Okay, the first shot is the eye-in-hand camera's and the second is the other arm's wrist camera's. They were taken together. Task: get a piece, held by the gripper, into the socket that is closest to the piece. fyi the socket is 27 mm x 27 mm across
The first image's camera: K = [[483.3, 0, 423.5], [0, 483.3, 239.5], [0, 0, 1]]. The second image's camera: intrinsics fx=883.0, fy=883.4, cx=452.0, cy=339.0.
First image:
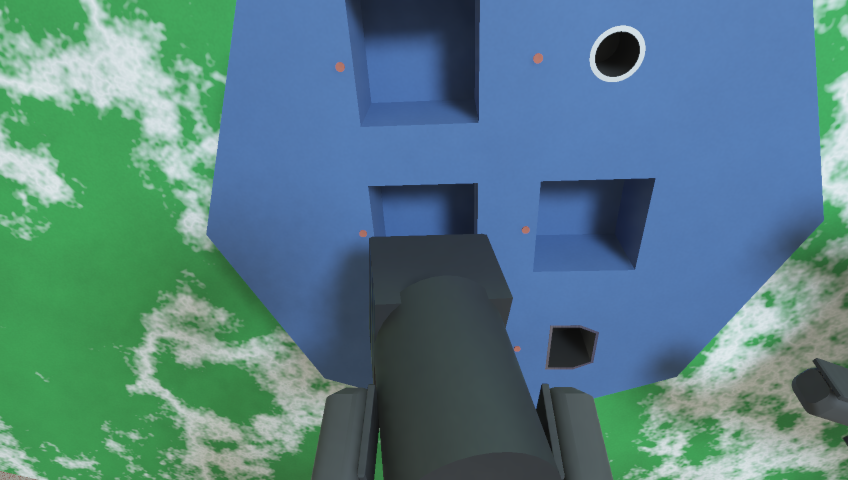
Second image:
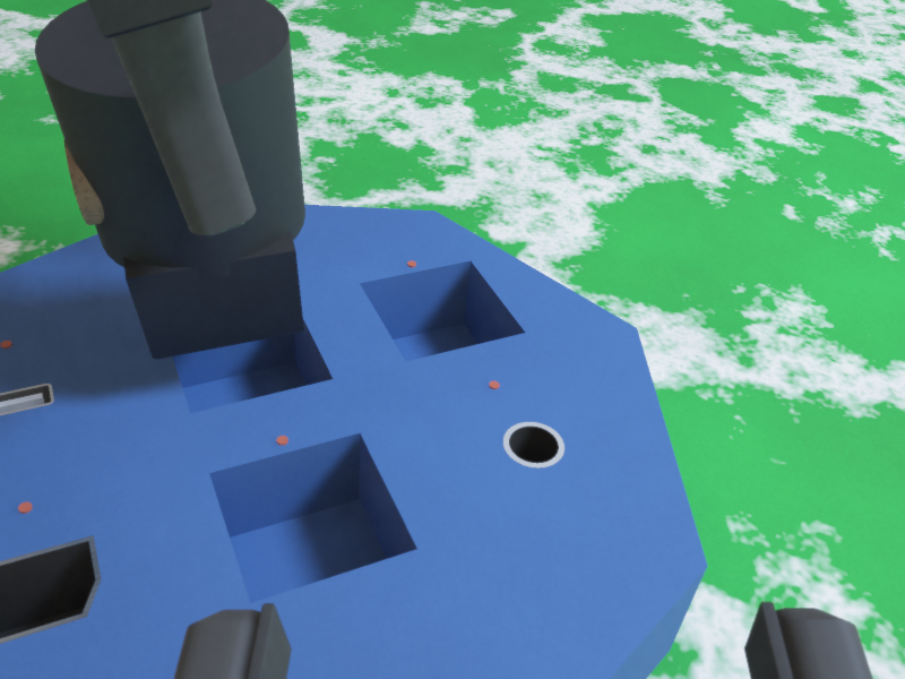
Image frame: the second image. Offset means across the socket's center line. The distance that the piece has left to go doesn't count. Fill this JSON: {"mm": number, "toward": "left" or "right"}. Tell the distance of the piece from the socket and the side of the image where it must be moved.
{"mm": 3.5, "toward": "right"}
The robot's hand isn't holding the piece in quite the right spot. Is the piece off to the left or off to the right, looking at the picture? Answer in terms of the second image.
It's off to the left.
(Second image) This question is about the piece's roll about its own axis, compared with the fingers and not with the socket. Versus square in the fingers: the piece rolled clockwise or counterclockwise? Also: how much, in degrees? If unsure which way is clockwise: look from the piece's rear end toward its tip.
7° clockwise
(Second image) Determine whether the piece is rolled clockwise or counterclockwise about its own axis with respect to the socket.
clockwise
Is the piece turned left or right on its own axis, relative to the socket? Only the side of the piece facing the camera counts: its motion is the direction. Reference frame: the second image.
left
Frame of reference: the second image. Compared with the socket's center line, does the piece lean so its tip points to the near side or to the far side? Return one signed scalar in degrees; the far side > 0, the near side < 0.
+11
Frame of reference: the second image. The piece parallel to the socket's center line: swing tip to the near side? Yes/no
yes
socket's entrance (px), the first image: (425,231)
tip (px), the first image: (424,277)
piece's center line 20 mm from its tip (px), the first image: (438,341)
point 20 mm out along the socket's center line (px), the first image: (422,278)
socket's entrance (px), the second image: (245,350)
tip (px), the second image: (220,293)
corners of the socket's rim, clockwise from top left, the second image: (162,323), (292,296), (333,379), (190,413)
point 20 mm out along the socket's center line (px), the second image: (237,268)
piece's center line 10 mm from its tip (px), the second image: (212,256)
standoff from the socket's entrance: 15.0 mm
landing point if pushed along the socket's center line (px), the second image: (227,354)
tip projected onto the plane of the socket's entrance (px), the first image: (426,243)
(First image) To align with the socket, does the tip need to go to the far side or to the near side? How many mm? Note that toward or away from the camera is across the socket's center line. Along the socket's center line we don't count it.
3.5 mm to the near side
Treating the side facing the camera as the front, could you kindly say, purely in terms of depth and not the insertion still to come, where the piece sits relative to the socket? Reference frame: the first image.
Behind it
